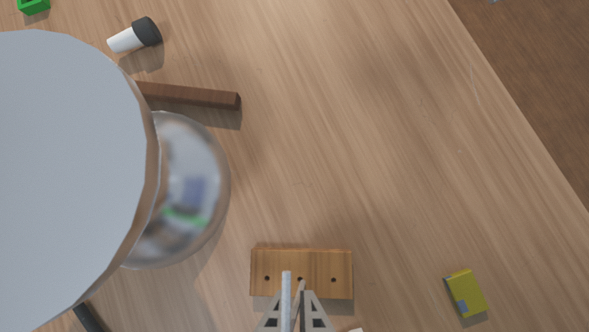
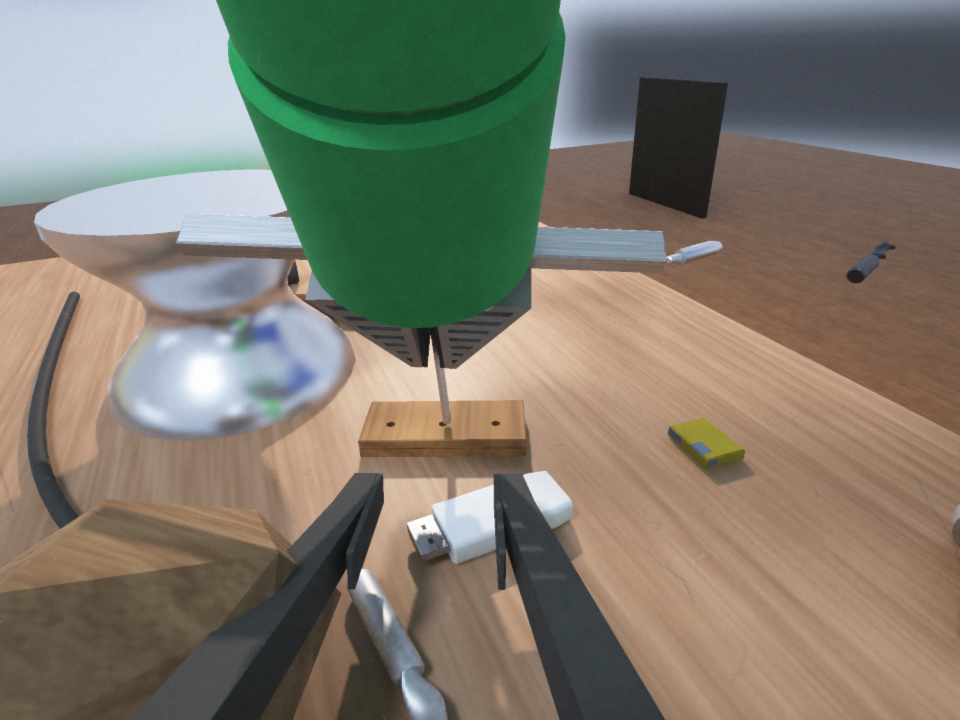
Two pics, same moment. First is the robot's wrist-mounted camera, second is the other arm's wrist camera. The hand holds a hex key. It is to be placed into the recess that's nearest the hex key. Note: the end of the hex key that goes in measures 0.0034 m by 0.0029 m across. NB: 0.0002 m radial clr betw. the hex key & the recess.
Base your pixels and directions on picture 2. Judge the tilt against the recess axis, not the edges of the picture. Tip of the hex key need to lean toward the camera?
No
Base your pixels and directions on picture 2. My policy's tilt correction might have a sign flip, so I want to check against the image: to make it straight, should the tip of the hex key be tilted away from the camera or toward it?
The tip should be tilted away from the camera.
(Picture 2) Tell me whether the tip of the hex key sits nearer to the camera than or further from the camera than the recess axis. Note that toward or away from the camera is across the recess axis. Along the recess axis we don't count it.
Nearer
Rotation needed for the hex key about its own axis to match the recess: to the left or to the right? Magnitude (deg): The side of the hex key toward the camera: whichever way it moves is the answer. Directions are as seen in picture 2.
Unclear from this view: somewhere between 27° left and 12° right. A closer look or another angle would help.
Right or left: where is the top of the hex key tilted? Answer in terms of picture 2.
left
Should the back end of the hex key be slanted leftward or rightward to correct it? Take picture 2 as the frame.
It should be slanted rightward.
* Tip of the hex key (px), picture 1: [303, 282]
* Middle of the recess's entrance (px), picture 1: [300, 279]
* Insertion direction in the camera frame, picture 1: [0.06, 0.16, 0.99]
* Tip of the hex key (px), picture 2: [447, 422]
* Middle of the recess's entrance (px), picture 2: [443, 423]
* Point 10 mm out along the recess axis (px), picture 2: [441, 401]
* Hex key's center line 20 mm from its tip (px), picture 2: [441, 376]
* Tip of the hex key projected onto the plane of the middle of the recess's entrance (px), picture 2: [447, 425]
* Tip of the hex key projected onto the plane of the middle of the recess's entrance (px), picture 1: [303, 281]
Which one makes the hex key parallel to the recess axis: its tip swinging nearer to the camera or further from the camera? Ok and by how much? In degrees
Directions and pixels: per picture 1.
1° nearer
